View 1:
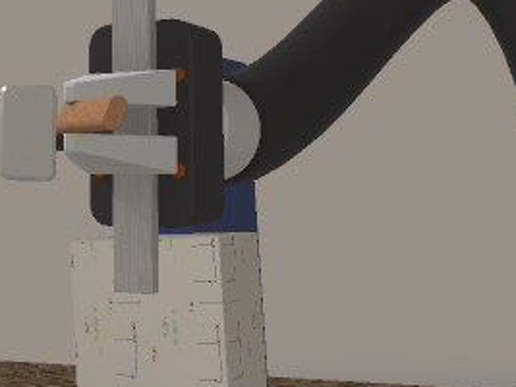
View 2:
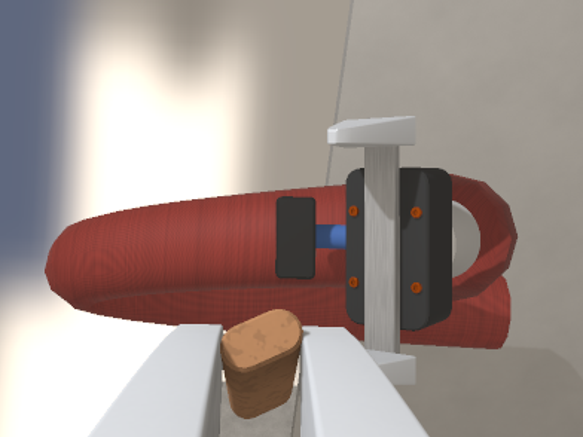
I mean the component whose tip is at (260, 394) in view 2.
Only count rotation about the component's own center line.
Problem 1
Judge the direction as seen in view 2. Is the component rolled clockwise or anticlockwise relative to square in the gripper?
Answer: Anticlockwise

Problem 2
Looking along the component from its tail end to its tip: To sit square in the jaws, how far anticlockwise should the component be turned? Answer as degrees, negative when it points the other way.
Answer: -25

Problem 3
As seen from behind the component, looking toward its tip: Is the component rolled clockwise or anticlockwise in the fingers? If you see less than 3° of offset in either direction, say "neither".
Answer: Anticlockwise

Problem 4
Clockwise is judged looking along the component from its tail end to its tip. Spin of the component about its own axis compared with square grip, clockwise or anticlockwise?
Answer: Anticlockwise

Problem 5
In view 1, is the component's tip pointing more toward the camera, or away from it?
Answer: Toward
